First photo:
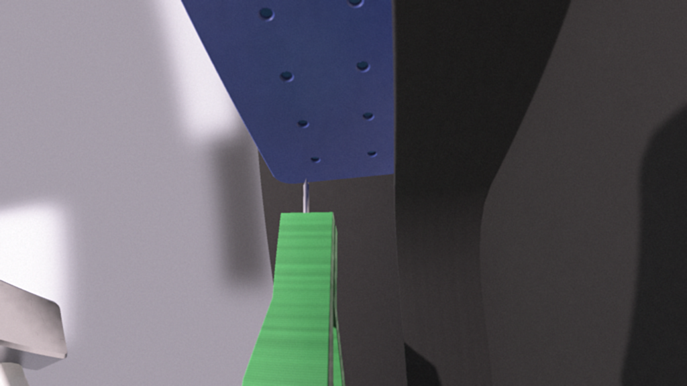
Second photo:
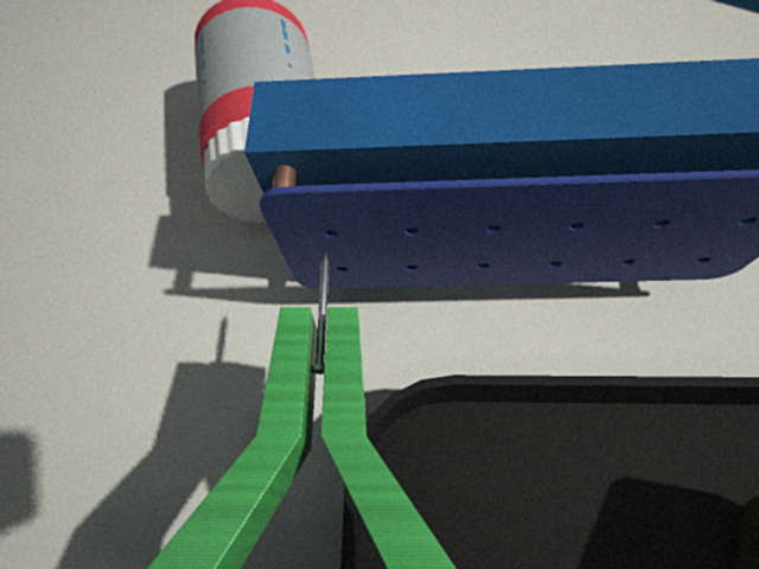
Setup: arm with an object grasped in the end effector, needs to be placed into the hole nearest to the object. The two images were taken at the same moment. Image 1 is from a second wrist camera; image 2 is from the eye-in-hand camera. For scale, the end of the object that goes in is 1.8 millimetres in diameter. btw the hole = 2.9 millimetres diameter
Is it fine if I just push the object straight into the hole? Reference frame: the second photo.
No. Move the object 1 mm to the right and 3 mm further from the camera. Then push it straight in.

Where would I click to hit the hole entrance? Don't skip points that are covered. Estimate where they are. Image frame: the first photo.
(315, 159)

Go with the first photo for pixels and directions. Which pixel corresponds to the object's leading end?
(306, 178)

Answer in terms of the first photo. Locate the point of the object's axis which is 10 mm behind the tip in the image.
(306, 204)

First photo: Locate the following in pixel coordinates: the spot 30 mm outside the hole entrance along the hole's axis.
(315, 240)

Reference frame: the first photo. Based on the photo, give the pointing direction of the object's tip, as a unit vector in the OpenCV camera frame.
[-0.05, -0.88, 0.47]

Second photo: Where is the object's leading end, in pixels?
(325, 252)

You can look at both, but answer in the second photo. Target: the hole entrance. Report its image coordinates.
(331, 233)

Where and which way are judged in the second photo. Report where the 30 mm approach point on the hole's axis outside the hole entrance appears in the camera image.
(326, 350)

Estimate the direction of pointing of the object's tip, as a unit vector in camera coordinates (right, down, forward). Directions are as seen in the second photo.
[0.00, -0.91, 0.42]

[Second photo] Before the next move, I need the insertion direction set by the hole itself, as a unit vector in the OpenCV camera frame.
[0.00, -0.91, 0.42]

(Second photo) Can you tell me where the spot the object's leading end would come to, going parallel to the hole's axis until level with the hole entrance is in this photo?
(327, 227)

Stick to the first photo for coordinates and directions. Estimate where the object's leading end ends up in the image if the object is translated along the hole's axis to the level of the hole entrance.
(306, 162)

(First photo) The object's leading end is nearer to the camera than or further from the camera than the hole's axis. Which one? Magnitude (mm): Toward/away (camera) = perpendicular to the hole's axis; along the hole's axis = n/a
1 mm further

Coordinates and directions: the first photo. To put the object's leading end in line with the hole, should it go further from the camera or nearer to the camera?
nearer
